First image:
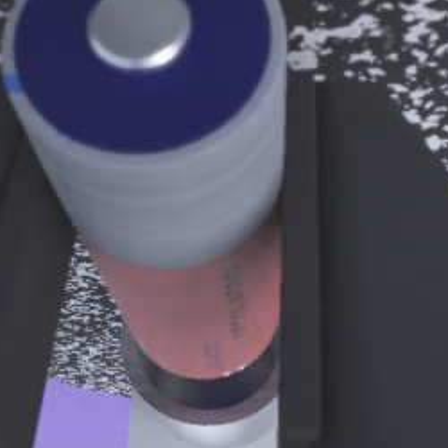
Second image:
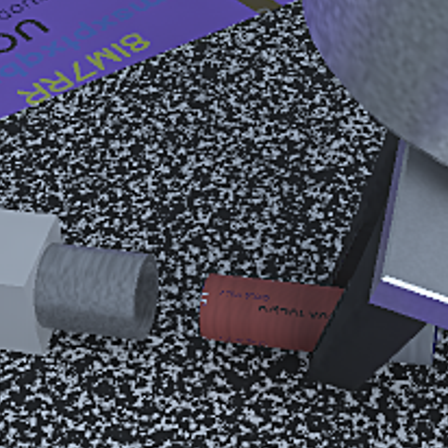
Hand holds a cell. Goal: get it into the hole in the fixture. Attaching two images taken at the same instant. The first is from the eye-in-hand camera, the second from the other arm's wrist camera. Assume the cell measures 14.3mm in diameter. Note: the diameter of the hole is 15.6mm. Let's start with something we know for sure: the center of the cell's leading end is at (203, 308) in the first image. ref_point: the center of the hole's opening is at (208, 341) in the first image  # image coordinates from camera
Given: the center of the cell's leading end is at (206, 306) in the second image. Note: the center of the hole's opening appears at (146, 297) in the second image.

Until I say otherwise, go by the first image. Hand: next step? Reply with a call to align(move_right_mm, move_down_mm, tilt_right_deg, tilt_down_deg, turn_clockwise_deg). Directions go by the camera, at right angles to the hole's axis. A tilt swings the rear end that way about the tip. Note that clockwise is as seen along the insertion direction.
align(-0.4, 0.1, 0, 0, 0)
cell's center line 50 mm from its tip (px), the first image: (140, 34)
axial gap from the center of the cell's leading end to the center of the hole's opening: 13.7 mm
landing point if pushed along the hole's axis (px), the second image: (145, 298)
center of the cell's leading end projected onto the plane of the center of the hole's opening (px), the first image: (211, 340)

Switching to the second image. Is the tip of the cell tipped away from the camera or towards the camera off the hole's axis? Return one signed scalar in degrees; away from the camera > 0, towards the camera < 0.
0

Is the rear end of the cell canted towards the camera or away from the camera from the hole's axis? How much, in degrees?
0°
